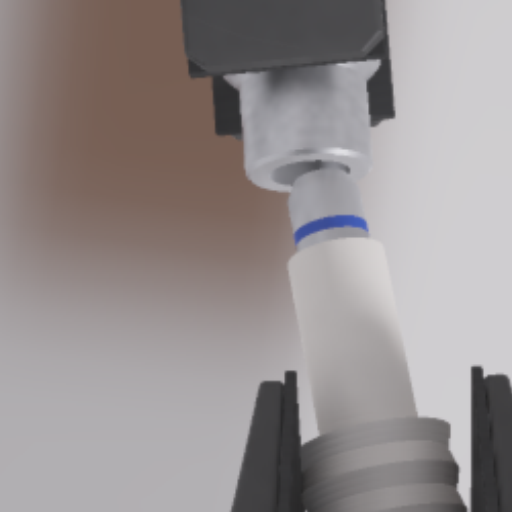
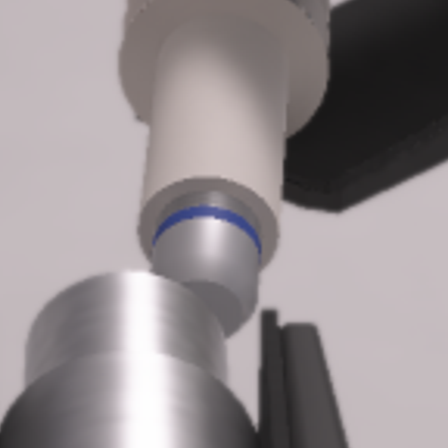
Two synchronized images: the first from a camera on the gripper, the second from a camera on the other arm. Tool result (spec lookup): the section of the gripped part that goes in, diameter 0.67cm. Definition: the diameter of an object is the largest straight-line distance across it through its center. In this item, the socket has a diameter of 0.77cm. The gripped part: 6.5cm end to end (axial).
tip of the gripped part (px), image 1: [320, 180]
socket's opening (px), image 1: [309, 173]
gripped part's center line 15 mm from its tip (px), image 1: [350, 333]
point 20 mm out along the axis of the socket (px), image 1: [326, 380]
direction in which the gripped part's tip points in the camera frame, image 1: [-0.19, -0.95, 0.26]
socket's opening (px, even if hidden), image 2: [125, 353]
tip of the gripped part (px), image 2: [201, 313]
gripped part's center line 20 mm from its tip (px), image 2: [218, 115]
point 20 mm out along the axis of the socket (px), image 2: [124, 178]
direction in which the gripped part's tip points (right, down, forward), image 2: [-0.08, 0.68, -0.73]
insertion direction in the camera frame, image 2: [0.00, 0.60, -0.80]
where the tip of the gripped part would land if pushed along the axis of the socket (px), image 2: [202, 334]
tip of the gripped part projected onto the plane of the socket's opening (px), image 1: [318, 156]
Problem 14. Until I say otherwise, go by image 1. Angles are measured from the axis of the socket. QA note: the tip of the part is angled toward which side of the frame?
Left
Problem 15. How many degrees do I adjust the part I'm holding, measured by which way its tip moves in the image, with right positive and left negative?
6°
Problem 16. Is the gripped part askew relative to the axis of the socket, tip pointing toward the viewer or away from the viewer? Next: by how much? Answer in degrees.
5 degrees away
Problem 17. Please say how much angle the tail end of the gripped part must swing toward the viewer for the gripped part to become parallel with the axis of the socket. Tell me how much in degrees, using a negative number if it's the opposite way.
-5
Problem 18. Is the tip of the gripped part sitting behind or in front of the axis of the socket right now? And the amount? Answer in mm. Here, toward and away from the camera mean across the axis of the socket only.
4.6 mm in front
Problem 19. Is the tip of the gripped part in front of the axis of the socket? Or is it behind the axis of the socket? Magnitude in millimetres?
4.6 mm in front
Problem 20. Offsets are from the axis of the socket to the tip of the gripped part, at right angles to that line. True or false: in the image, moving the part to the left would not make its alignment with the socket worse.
True
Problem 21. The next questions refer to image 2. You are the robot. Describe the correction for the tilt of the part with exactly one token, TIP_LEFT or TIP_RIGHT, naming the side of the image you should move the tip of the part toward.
TIP_RIGHT
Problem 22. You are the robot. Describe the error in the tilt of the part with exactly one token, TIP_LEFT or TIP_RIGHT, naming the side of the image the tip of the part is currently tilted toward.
TIP_LEFT
